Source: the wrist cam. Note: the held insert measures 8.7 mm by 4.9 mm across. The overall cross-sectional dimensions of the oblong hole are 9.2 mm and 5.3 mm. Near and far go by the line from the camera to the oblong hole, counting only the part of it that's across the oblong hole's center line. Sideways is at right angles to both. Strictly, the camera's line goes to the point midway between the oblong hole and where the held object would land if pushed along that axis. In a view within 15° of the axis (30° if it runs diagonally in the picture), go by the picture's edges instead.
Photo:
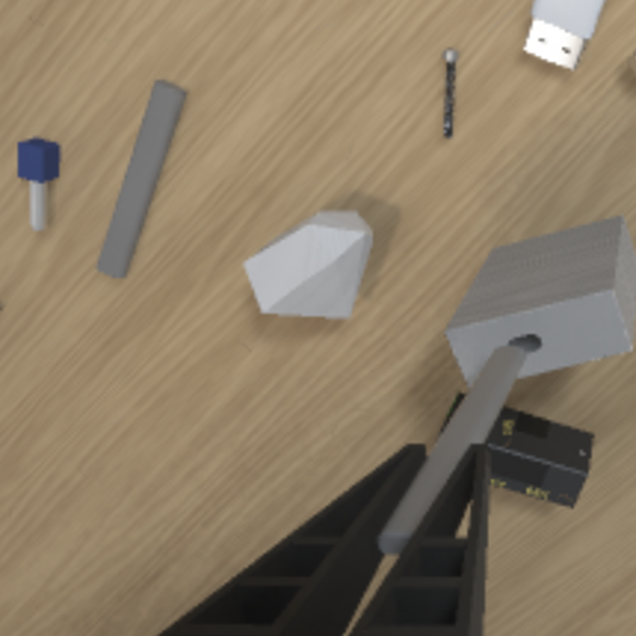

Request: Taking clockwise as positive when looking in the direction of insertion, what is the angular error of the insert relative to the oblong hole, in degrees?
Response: 14°

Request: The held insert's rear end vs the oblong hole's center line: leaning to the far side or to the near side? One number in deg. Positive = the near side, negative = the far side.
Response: 2

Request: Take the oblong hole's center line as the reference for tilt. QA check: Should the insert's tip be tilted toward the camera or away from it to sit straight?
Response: The tip should be tilted 2° toward the camera.

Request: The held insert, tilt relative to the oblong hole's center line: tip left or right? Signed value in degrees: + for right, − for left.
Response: 4

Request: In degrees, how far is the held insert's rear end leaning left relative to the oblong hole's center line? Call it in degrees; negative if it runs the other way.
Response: 4

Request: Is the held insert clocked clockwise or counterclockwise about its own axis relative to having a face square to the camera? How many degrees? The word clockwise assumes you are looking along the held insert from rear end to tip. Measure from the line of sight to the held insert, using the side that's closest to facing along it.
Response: 31° counterclockwise

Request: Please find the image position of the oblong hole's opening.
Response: (524, 344)

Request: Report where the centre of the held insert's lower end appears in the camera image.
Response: (510, 354)

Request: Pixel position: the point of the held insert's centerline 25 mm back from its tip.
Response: (481, 405)

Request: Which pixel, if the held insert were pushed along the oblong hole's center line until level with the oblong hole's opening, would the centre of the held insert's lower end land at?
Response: (515, 339)

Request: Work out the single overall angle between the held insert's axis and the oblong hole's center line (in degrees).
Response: 5
